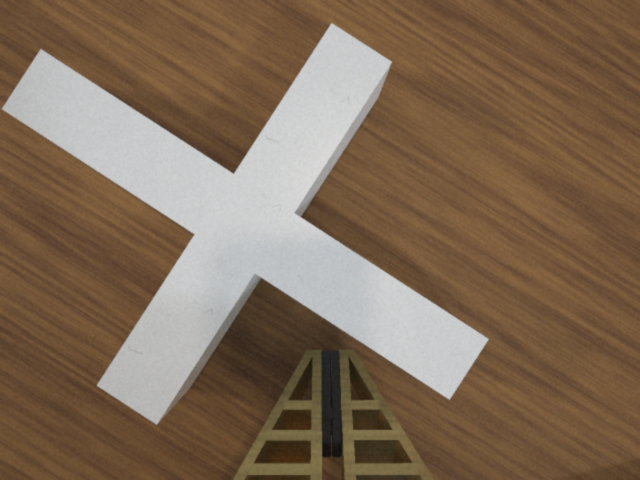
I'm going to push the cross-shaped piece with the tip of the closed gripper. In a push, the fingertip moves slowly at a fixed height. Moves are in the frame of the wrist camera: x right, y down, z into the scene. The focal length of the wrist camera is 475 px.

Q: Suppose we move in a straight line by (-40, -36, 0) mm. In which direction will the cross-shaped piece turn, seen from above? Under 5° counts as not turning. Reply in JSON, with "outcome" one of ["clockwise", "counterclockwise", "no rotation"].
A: {"outcome": "clockwise"}

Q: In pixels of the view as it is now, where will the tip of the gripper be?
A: (193, 233)

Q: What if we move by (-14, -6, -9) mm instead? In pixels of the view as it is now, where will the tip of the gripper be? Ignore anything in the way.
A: (278, 344)
